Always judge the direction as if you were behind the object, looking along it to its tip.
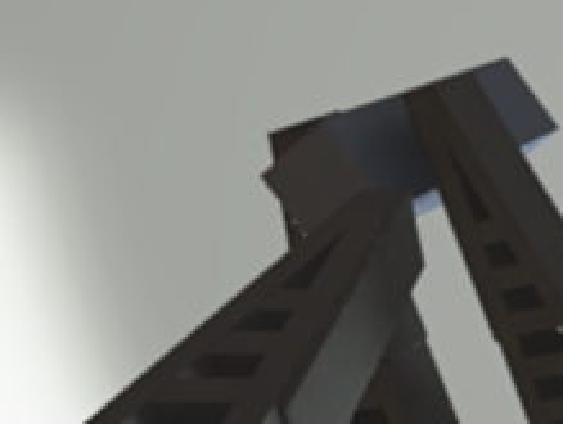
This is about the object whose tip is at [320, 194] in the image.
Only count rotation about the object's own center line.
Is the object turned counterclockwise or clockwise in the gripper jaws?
Clockwise
